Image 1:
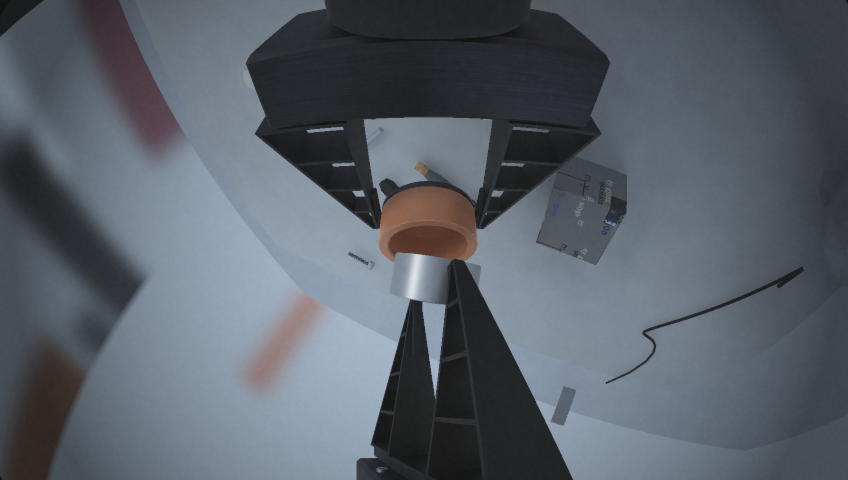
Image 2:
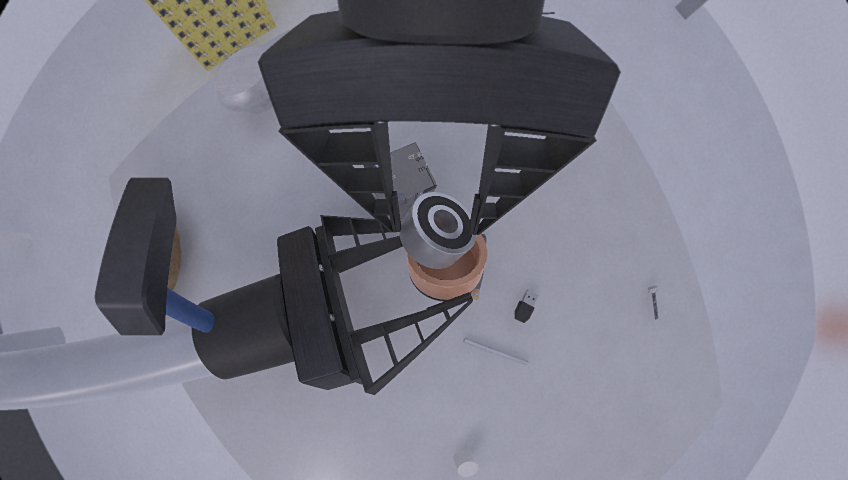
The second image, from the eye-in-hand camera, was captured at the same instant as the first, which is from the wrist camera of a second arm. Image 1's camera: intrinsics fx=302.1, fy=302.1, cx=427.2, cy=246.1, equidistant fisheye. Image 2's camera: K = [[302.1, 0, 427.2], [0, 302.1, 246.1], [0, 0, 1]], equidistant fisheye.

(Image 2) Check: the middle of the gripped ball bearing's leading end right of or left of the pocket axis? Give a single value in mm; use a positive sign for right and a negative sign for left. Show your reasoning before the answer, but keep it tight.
Leading end at (431, 237), pocket at (447, 249)
Gap along the axis ≈ 11.1 mm
Pushed straight in, it lands at (431, 248)
Its miss has a component of 16.4 px left
Scale that way ≈ 1.66 px/mm
Offset = 16.4 / 1.66 = 9.9 mm
Final answer: -9.9

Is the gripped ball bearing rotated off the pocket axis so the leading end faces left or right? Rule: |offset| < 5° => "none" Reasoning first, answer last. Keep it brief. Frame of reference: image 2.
Leading end at (431, 237)
10 mm back along its center line: (439, 228)
If it were straight, that would be at (431, 227)
The difference has a component of 7.8 px right
At about 1.83 px/mm, that's 7.8 / 1.83 = 4.3 mm
Its rear end leans asin(4.3 / 10) = 25° that way, so its leading end points left
Final answer: left

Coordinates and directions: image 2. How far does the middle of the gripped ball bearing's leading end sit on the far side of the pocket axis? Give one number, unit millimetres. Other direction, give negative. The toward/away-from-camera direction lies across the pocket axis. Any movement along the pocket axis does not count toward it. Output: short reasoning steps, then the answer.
Image 2: leading end at (431, 237), pocket at (447, 249)
Image 1: leading end at (438, 260), pocket at (428, 248)
Let g be the gap along the axis, d the offset away from image 2's camera, and s the offset to the right in image 2
s ≈ -9.9 mm
In image 2 it looks 5.9 mm out along the axis: 0.52 g + 0.85 d + 0.04 s = 5.9
In image 1 it looks 5.4 mm out along the axis: 0.87 g + 0.2 d + 0.44 s = 5.4
Solving: g = 11.1 mm, d = 0.6 mm
Final answer: +0.6
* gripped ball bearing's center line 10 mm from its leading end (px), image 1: (435, 282)
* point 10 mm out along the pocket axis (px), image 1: (428, 266)
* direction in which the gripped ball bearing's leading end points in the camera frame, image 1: [0.16, -0.98, 0.10]
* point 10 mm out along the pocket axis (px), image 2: (448, 240)
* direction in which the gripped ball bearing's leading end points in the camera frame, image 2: [-0.42, 0.47, 0.78]
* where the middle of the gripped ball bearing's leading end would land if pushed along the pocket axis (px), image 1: (438, 239)
